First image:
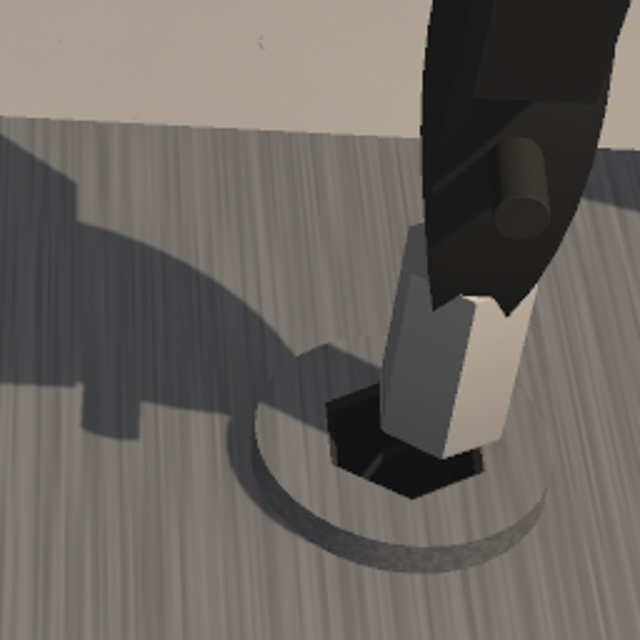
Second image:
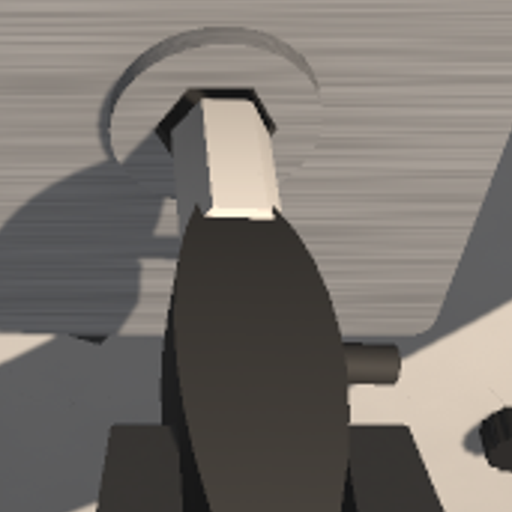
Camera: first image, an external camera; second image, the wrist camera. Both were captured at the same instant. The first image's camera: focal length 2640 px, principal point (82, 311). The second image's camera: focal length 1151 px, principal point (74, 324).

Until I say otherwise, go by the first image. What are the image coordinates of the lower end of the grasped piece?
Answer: (438, 413)
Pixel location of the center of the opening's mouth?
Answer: (404, 436)
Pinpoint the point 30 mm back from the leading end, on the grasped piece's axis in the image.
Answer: (494, 155)
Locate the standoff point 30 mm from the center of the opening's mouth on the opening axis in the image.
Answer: (456, 183)
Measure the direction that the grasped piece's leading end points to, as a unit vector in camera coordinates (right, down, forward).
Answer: [-0.07, 0.74, 0.66]
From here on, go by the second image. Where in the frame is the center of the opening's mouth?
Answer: (215, 129)
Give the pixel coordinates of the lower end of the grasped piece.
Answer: (220, 130)
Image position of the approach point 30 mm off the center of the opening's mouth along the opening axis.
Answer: (235, 306)
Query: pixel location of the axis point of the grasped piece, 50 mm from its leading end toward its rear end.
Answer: (259, 468)
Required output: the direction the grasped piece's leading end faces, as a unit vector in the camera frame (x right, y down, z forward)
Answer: [0.00, -0.78, 0.62]
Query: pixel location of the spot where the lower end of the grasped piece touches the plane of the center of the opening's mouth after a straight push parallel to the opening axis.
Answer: (218, 113)
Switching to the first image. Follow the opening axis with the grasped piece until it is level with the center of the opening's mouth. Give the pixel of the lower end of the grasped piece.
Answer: (432, 438)
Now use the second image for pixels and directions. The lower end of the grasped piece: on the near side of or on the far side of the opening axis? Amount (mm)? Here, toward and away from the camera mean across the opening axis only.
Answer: Near side, 2.6 mm
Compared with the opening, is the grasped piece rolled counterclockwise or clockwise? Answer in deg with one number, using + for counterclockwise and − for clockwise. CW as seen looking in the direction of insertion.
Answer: -3
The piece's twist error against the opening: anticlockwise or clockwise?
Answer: The twist error is clockwise.
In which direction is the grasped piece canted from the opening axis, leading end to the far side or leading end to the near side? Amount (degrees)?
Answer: 0°
